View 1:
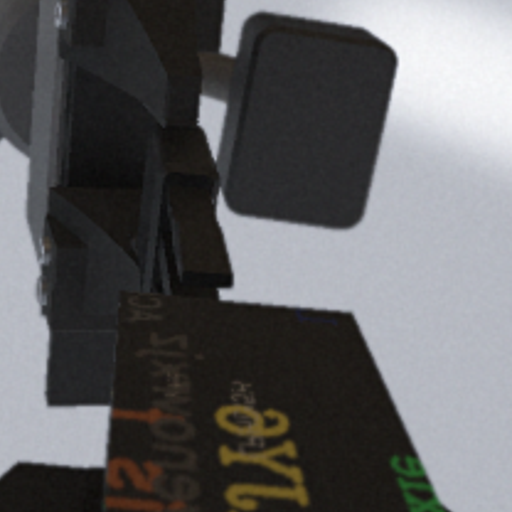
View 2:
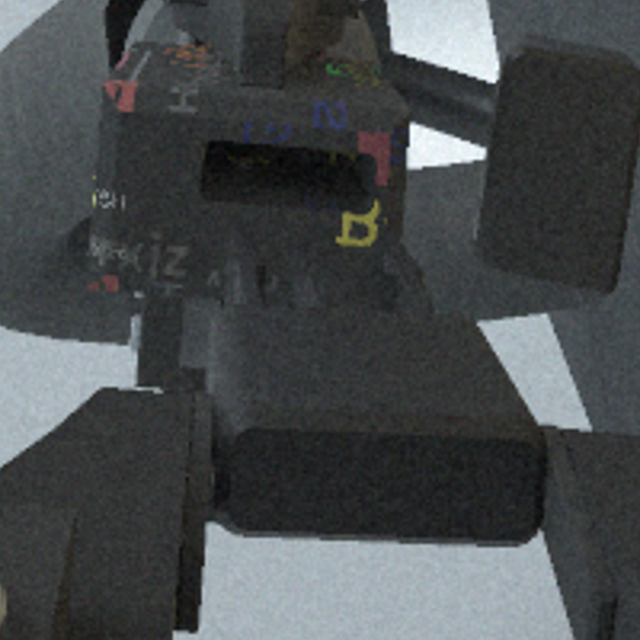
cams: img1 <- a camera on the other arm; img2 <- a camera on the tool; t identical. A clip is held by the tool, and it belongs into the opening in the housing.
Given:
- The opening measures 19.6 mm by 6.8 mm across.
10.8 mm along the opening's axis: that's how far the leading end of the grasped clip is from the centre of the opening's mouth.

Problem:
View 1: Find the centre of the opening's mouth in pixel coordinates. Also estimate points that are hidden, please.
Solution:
(253, 415)
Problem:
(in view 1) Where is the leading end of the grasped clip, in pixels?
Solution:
(199, 339)
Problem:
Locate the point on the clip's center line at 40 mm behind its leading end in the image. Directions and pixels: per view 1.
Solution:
(172, 199)
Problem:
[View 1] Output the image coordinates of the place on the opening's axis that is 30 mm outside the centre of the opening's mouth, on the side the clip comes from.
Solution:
(229, 290)
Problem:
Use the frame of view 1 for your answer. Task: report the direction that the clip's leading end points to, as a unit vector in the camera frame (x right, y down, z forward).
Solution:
[0.02, 0.25, -0.97]
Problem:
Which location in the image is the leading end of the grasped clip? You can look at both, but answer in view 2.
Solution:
(310, 253)
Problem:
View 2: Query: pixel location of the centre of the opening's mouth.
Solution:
(288, 177)
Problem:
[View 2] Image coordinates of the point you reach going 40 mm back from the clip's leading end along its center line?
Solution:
(373, 451)
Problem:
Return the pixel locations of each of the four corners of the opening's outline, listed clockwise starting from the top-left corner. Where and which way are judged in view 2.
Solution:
(203, 138), (378, 153), (373, 215), (198, 200)
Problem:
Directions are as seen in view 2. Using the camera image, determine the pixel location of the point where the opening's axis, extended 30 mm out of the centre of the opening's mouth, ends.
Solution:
(300, 254)
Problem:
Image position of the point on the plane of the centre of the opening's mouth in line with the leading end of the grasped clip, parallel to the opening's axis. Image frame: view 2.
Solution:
(305, 226)
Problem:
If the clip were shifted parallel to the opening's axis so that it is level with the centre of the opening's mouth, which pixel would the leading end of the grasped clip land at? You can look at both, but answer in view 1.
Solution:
(205, 389)
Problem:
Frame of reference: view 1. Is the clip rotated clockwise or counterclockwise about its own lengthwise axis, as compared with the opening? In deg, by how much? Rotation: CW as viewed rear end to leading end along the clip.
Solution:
counterclockwise, 1°
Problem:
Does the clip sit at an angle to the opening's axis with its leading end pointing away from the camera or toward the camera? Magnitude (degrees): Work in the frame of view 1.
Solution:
away, 4°
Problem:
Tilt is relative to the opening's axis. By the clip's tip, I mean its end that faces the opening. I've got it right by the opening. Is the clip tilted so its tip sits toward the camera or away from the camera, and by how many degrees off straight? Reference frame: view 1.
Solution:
Tip away from the camera, 4°
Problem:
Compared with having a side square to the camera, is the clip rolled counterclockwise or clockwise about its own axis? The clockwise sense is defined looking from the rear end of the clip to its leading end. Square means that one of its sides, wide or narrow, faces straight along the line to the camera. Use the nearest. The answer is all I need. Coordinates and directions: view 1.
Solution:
counterclockwise
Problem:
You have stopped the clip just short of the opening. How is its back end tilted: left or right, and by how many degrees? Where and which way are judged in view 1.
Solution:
Left, 2°
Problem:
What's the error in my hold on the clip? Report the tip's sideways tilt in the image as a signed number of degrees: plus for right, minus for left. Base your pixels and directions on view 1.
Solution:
2°
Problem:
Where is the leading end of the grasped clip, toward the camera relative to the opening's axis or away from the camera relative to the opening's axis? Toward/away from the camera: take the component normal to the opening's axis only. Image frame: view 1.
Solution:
toward
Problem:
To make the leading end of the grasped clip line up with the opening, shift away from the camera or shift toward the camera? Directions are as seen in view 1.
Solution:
away
